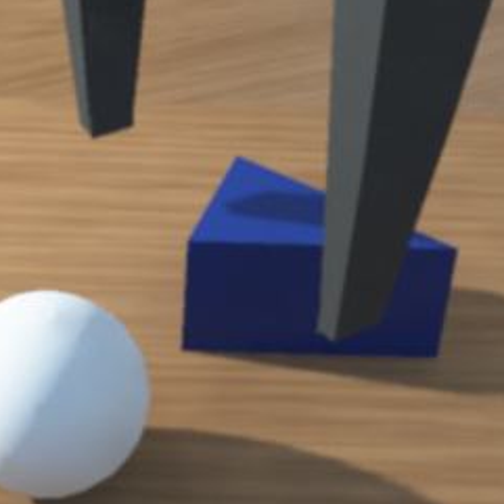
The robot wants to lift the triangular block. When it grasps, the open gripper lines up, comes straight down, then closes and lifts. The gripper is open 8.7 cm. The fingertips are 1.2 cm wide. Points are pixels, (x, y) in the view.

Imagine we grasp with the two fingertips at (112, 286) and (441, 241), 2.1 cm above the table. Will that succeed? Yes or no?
Yes
